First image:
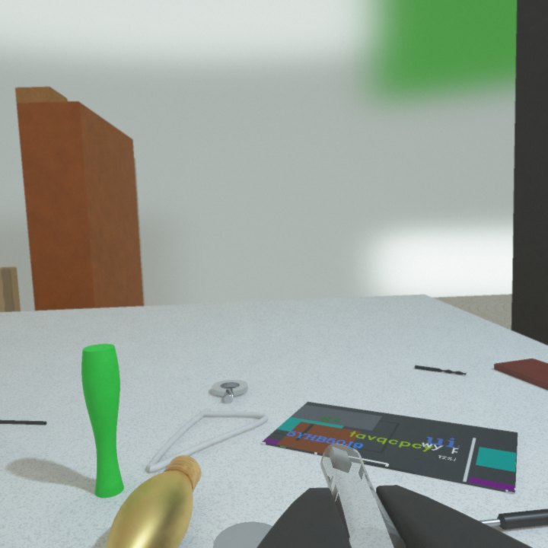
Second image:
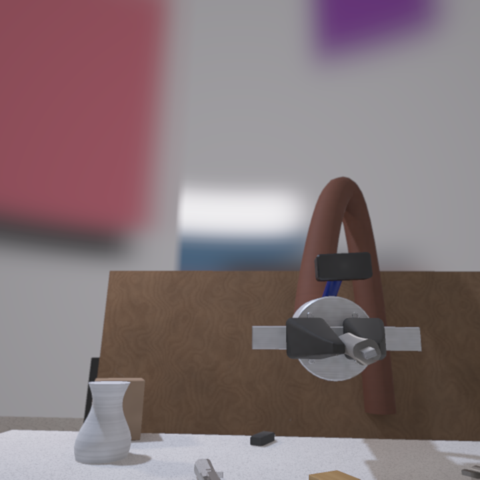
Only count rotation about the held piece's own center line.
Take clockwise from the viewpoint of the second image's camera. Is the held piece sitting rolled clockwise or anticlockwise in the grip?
anticlockwise
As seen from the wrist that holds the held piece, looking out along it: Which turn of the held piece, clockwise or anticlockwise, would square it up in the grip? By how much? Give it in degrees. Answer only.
22 degrees anticlockwise
